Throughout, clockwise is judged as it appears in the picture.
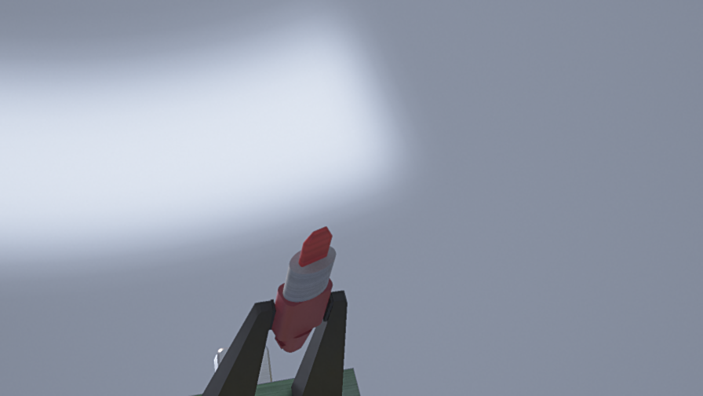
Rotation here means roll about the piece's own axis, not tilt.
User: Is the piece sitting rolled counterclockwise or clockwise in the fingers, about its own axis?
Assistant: Counterclockwise
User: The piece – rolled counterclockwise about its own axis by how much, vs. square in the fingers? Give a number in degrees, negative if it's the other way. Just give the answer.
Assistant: 18
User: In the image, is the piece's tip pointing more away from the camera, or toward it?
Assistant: Toward
